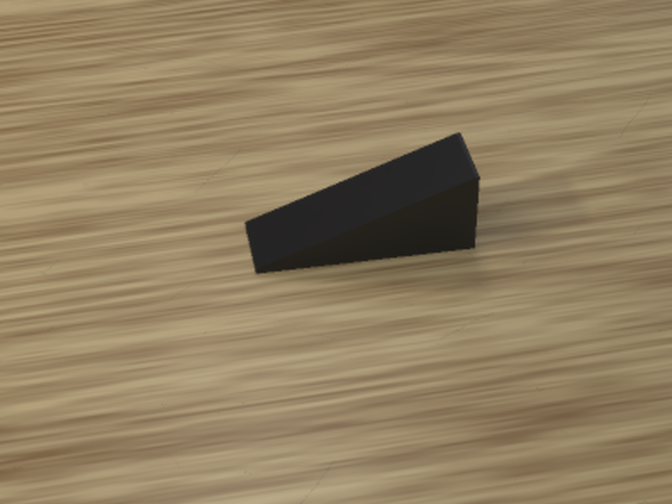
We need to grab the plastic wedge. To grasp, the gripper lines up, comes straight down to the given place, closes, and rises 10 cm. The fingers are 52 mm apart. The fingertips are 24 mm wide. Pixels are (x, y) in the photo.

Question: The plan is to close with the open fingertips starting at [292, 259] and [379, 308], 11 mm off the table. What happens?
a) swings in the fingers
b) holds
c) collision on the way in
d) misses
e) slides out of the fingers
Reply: c
